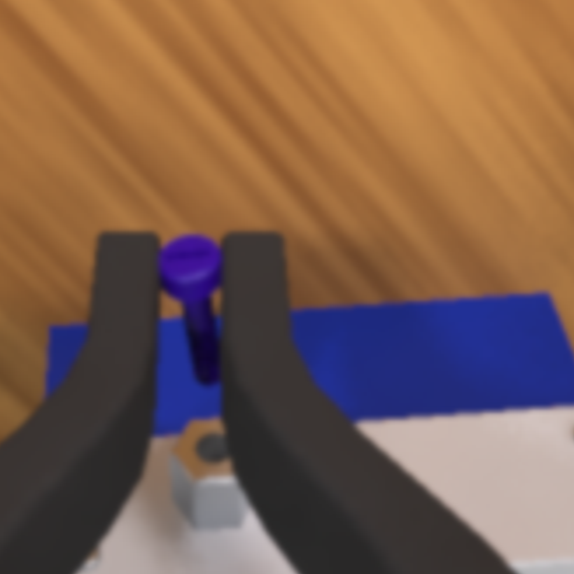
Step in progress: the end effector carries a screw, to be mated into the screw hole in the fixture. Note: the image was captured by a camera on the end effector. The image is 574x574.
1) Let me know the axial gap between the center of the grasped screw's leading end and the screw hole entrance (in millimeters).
11.5

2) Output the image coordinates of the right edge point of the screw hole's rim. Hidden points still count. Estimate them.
x=232, y=447

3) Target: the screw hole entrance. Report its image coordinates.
x=213, y=447

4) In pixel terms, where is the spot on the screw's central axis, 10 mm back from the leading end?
x=198, y=312

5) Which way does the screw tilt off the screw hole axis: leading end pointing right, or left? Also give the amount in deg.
6° right

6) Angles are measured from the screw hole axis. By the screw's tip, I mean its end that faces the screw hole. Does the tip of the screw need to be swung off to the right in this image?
No.

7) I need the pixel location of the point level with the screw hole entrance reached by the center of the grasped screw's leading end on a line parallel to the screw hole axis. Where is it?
x=212, y=443

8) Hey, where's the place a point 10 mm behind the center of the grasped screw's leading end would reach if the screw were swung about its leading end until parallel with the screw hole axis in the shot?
x=207, y=311
